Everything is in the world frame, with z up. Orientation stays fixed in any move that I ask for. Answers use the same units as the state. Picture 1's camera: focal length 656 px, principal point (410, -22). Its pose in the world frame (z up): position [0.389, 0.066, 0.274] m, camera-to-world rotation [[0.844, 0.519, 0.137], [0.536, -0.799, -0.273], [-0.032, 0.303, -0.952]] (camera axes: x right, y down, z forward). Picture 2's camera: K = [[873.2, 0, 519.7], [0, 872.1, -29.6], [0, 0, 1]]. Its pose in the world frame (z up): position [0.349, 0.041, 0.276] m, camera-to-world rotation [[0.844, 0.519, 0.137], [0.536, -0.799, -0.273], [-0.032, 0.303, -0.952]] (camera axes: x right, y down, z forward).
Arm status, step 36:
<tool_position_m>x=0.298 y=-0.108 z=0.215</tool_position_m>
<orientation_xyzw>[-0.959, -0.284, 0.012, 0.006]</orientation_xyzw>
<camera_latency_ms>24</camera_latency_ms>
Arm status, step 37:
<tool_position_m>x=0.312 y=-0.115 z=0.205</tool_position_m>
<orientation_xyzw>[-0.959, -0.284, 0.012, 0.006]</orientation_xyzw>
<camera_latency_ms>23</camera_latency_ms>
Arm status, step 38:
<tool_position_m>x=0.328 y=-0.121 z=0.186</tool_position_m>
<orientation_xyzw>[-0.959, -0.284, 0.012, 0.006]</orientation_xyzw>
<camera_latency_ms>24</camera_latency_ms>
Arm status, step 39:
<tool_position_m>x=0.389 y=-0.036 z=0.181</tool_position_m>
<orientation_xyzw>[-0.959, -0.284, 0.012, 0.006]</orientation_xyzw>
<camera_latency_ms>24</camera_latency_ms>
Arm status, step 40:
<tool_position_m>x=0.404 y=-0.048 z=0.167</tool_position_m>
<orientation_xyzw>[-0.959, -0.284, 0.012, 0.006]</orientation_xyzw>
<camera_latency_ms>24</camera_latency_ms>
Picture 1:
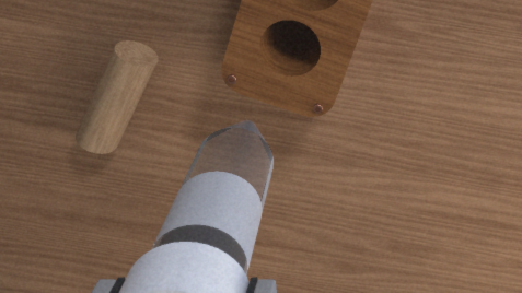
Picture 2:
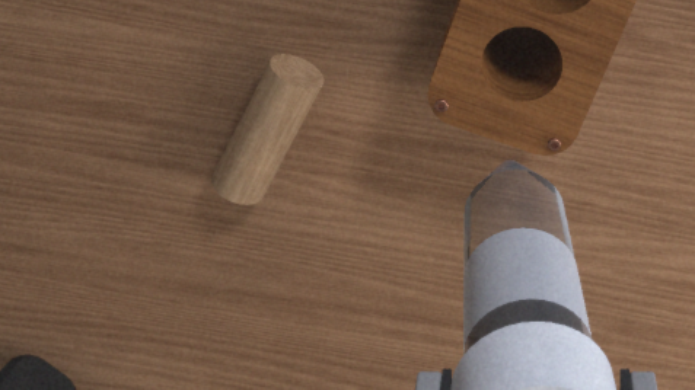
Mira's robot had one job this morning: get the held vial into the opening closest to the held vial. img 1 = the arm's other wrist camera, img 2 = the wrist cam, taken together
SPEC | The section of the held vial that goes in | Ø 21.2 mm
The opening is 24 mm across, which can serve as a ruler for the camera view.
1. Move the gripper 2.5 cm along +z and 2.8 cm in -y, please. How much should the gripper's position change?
x=0.000 y=-0.028 z=0.025

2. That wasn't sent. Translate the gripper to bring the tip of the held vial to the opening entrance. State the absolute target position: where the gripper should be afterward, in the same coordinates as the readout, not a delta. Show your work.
Now at x=0.404 y=-0.048 z=0.167
Move by x=0.001 y=0.001 z=-0.059
x: 0.404 + 0.001 = 0.405
y: -0.048 + 0.001 = -0.047
z: 0.167 - 0.059 = 0.108
So: x=0.405 y=-0.047 z=0.108

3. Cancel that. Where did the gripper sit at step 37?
x=0.312 y=-0.115 z=0.205
